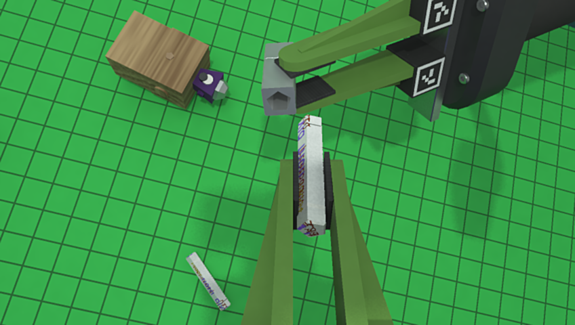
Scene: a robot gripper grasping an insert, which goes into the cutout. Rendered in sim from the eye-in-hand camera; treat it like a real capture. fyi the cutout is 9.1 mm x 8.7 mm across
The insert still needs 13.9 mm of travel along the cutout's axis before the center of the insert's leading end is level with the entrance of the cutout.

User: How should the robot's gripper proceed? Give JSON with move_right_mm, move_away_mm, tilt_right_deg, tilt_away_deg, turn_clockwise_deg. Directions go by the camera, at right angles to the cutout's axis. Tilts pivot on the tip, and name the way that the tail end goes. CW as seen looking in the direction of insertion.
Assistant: {"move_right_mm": -11.6, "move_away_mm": 1.1, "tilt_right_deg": 1, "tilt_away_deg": -2, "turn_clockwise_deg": 17}
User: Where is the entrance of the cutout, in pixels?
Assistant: (279, 101)
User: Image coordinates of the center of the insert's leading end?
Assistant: (310, 122)
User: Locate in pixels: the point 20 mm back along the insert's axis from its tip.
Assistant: (311, 164)
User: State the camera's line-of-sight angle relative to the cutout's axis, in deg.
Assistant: 36
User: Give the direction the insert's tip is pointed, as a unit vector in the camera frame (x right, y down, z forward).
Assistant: [0.02, -0.74, 0.68]
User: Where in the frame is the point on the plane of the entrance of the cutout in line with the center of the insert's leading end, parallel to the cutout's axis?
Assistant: (309, 99)
